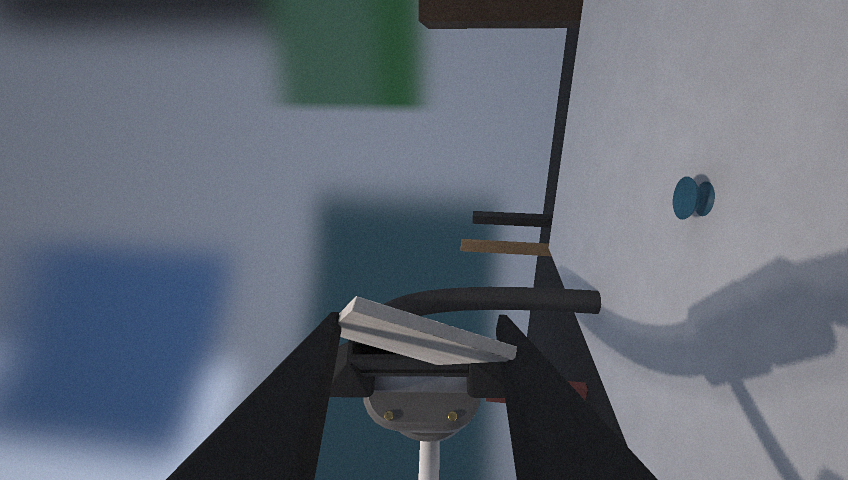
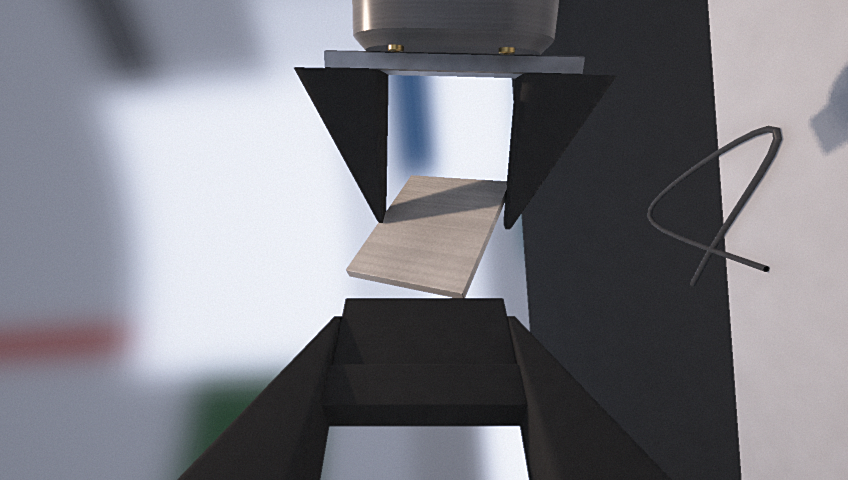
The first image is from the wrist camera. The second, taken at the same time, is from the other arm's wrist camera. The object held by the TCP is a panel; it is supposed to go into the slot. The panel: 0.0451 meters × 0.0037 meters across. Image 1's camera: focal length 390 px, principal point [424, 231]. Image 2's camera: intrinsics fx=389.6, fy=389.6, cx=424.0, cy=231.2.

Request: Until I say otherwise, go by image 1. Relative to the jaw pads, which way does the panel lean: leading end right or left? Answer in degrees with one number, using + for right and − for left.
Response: -18

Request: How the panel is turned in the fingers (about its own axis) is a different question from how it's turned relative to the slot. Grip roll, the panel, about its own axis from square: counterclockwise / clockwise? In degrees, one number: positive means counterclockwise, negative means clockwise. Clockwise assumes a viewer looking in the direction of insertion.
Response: -13

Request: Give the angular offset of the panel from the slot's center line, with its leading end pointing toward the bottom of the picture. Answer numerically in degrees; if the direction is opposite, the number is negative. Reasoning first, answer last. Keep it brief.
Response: Leading end at [385, 344]
50 mm back along its center line: [428, 332]
If it were straight, that would be at [356, 303]
The difference has a component of 26.0 px toward the bottom of the picture
At about 3.61 px/mm, that's 26.0 / 3.61 = 7.2 mm
Its rear end leans asin(7.2 / 50) = 8° that way, so its leading end points toward the top of the picture
Answer: -8

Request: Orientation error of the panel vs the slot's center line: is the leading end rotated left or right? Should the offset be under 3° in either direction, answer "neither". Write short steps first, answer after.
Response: Leading end at [385, 344]
50 mm back along its center line: [428, 332]
If it were straight, that would be at [356, 303]
The difference has a component of 71.0 px right
At about 3.65 px/mm, that's 71.0 / 3.65 = 19.5 mm
Its rear end leans asin(19.5 / 50) = 23° that way, so its leading end points left
Answer: Left

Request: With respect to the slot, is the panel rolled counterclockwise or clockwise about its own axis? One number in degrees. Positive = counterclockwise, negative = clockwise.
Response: -12

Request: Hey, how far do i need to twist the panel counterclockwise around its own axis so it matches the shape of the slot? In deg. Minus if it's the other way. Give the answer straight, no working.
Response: 12
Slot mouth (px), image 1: [408, 348]
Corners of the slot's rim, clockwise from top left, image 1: [353, 343], [464, 342], [465, 353], [352, 353]
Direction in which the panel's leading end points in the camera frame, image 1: [-0.33, 0.32, 0.89]
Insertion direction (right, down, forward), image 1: [0.07, 0.48, 0.87]
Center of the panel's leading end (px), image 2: [400, 284]
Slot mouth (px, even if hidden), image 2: [424, 307]
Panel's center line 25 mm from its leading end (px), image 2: [429, 233]
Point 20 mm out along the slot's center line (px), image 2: [424, 263]
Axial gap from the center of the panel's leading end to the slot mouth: 9.4 mm
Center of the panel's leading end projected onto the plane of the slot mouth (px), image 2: [399, 305]
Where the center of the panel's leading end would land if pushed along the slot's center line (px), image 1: [388, 349]
